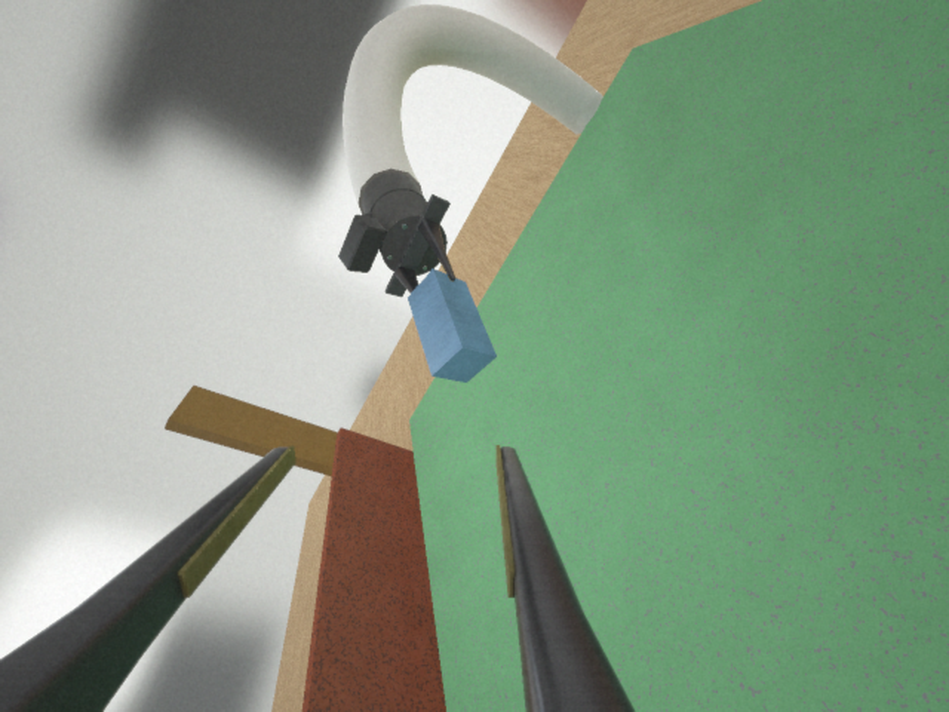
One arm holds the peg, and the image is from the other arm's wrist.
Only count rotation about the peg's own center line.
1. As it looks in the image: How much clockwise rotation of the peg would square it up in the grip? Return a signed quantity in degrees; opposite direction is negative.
-7

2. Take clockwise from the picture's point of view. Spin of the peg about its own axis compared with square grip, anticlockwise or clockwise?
clockwise
